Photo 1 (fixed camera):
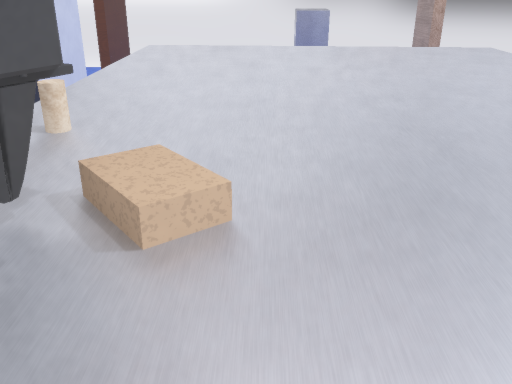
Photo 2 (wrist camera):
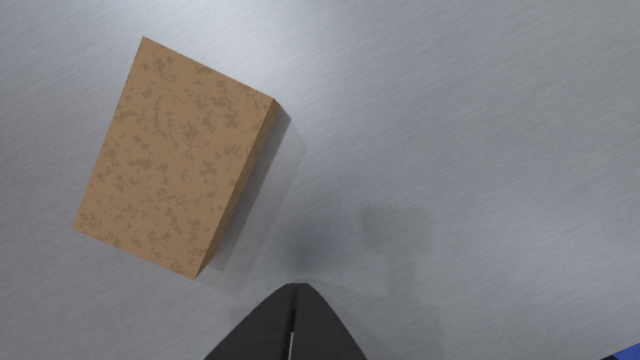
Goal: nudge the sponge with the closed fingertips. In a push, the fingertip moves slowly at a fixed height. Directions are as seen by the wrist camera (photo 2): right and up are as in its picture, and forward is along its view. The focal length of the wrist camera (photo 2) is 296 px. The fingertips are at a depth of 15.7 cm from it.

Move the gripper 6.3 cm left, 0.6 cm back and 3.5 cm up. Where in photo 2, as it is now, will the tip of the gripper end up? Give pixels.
[173, 228]

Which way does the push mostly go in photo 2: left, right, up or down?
left

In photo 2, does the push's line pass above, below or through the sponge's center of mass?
Below it

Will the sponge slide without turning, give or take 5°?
No.

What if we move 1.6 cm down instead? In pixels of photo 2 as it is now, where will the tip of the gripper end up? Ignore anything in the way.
[297, 322]

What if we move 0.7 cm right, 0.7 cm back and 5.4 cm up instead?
[309, 191]

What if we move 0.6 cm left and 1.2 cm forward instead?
[289, 284]
